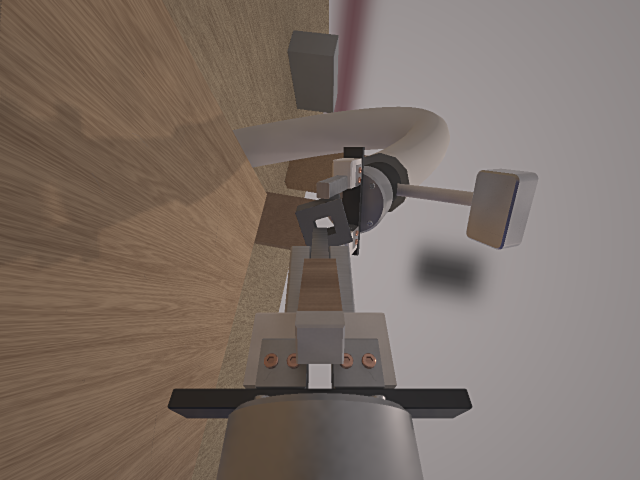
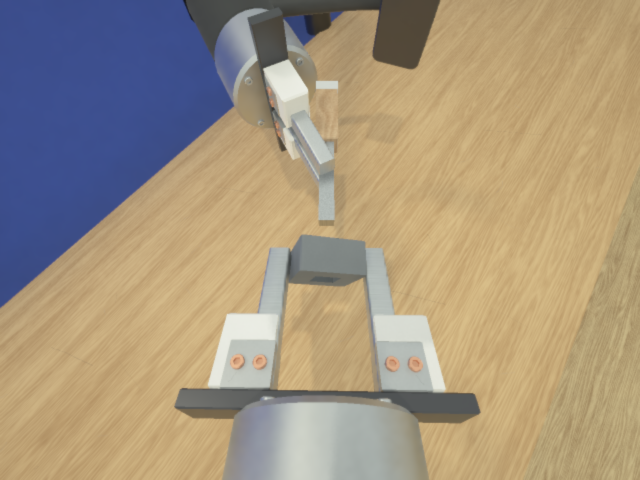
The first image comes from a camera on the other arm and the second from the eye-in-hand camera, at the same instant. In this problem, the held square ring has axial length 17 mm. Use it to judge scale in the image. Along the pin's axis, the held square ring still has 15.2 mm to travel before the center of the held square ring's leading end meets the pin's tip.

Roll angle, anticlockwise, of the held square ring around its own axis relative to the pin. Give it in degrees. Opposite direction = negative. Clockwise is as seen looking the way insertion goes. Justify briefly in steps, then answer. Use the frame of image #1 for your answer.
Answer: Across its leading end, its midline runs from [302, 233] to [347, 220]
Matched to the pin, that would run from [300, 227] to [348, 227]
So it's rolled about 17° clockwise
=> -17
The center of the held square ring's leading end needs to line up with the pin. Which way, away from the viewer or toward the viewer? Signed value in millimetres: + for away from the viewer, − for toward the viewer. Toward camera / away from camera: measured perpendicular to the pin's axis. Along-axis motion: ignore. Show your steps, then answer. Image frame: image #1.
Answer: Image #1: leading end at [324, 227], pin at [319, 233]
Image #2: leading end at [325, 247], pin at [326, 223]
Let g be the gap along the axis, d the offset away from image #1's camera, and s the offset to the right in image #1
s ≈ 3.0 mm
In image #1 it looks 4.4 mm out along the axis: 0.33 g - 0.94 d + 0.03 s = 4.4
In image #2 it looks 12.7 mm out along the axis: 0.92 g - 0.01 d - 0.4 s = 12.7
Solving: g = 15.1 mm, d = 0.7 mm
=> -0.7
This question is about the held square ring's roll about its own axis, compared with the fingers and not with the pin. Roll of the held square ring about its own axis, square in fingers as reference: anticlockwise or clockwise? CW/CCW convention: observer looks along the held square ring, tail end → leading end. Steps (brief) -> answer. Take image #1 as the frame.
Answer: Across its leading end, its midline runs from [302, 233] to [347, 220]
Square in the fingers, that would run from [300, 227] to [348, 227]
So it's rolled about 17° clockwise
=> Clockwise
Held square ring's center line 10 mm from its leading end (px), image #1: [324, 222]
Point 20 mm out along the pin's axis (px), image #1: [319, 224]
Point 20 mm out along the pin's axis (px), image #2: [326, 258]
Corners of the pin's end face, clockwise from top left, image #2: [318, 220], [334, 220], [333, 226], [318, 226]
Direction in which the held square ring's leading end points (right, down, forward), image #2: [0.01, -0.94, 0.34]
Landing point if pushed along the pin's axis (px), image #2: [325, 220]
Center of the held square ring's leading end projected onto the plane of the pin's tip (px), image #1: [324, 234]
